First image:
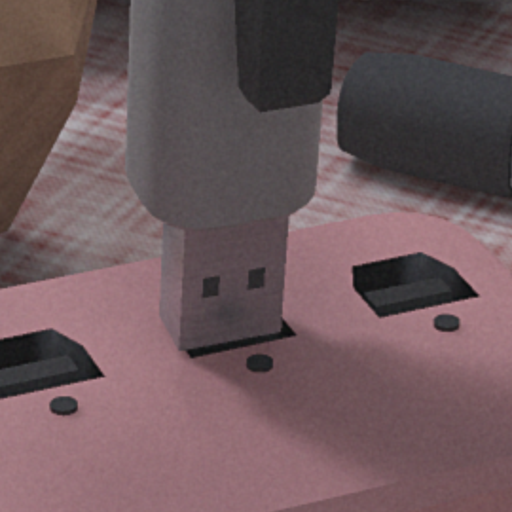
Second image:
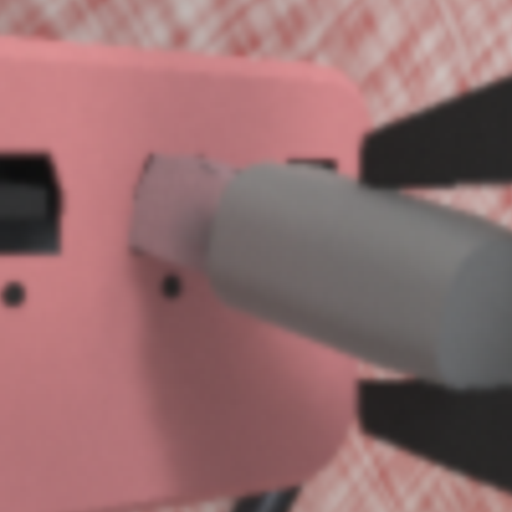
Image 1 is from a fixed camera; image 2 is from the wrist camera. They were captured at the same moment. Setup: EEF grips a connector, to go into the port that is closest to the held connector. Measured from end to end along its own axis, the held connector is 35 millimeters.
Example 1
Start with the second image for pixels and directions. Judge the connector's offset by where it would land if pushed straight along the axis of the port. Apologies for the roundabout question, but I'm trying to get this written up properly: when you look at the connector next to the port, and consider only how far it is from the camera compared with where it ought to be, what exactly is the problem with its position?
It's too close to the camera

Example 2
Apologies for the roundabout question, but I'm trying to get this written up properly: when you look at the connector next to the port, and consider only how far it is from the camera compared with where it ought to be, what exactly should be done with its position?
Move it farther from the camera

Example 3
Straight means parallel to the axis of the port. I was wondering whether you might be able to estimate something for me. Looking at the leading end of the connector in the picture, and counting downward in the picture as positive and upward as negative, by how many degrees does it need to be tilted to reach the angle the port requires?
+7°
